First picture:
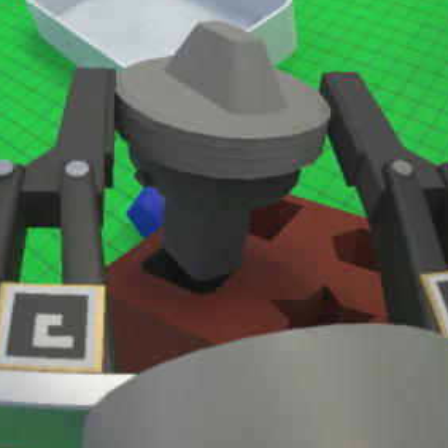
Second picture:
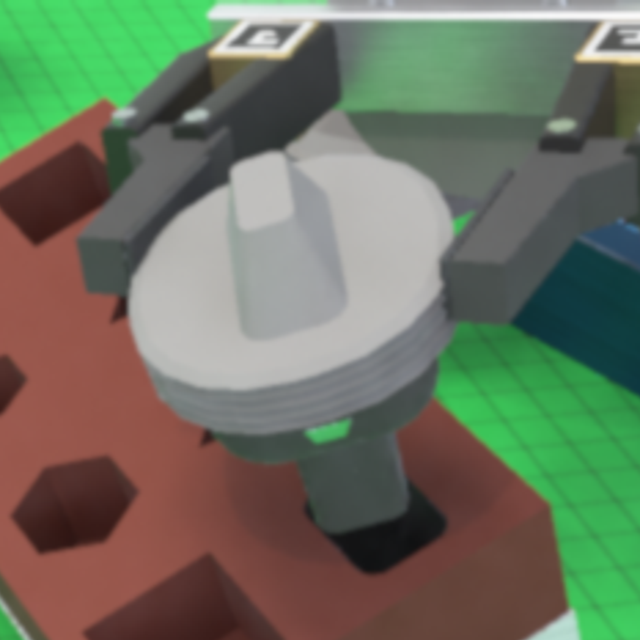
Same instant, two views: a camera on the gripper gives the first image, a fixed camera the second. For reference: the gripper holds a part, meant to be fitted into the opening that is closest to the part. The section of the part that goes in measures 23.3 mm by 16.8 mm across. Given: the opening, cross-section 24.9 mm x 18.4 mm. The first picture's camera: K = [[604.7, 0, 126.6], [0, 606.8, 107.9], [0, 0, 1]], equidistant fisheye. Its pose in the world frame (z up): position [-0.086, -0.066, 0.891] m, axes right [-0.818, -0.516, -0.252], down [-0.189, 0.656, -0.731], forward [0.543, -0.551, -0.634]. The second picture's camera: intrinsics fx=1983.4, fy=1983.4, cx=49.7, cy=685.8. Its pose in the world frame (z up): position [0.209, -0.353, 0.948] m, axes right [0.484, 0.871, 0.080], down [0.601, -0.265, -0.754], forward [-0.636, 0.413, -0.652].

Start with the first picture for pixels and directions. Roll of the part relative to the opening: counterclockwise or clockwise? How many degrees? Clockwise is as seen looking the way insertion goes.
25.1 degrees clockwise
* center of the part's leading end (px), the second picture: (358, 483)
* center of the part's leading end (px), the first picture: (199, 254)
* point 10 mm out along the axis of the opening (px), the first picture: (190, 239)
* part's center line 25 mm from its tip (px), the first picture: (210, 181)
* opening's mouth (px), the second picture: (374, 515)
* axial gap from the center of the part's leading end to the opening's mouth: 6.0 mm
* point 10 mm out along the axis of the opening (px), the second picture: (364, 479)
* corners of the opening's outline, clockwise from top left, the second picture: (297, 504), (379, 452), (454, 526), (370, 580)
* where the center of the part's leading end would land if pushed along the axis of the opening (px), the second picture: (364, 504)
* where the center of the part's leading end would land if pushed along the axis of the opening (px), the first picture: (198, 271)

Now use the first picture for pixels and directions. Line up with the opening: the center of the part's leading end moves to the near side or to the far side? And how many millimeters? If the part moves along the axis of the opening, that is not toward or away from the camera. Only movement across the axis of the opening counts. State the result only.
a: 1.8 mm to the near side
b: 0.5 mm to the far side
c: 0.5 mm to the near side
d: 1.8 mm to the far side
d

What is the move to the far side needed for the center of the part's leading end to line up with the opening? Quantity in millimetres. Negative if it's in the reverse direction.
1.8

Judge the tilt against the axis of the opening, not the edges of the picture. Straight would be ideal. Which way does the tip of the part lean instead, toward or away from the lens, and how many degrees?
Away from the lens, 1.5°

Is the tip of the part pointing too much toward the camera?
No
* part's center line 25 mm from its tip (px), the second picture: (325, 384)
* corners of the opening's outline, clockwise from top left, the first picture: (137, 266), (171, 240), (238, 266), (207, 297)

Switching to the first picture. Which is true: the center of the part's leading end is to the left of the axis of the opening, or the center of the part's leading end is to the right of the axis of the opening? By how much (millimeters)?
3.0 mm right

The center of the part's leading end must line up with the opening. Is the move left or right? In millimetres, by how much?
3.0 mm left

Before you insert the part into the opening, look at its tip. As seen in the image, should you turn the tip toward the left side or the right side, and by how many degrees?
The right side, 3.2 degrees

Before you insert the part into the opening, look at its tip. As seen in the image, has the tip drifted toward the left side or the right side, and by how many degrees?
The left side, 3.2 degrees
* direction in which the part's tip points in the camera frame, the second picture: [0.34, 0.62, 0.71]
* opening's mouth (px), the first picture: (188, 267)

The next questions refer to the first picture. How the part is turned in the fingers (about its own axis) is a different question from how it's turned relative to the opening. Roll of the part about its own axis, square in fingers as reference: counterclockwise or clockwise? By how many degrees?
27.3 degrees counterclockwise

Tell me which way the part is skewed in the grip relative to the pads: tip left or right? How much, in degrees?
3.0 degrees left

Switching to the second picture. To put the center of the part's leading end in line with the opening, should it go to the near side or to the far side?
near side

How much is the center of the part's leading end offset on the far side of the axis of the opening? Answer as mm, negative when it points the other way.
3.3
